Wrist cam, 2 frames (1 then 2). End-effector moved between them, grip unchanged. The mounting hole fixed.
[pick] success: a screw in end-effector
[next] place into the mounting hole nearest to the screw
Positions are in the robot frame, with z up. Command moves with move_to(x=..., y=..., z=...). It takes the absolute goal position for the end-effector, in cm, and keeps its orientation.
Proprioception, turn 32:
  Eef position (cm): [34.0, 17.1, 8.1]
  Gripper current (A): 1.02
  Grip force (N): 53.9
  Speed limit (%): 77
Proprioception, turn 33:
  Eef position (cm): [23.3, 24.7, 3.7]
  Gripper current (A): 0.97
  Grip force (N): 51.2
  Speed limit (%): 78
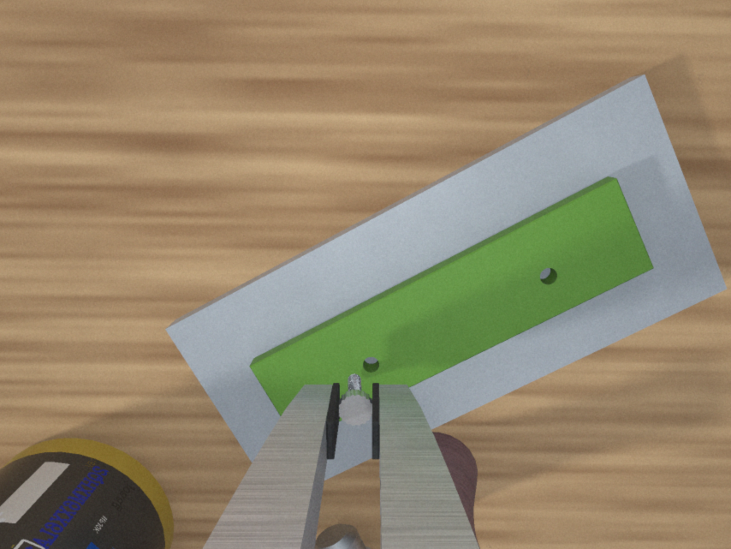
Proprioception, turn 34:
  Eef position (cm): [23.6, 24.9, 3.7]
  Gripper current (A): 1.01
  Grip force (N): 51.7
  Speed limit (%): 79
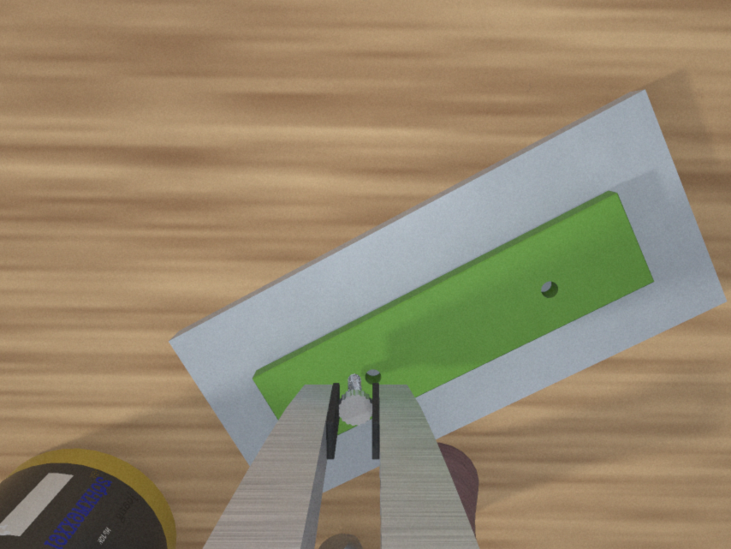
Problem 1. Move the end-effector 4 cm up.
move_to(x=23.6, y=24.9, z=7.7)
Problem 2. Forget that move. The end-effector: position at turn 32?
[34.0, 17.1, 8.1]
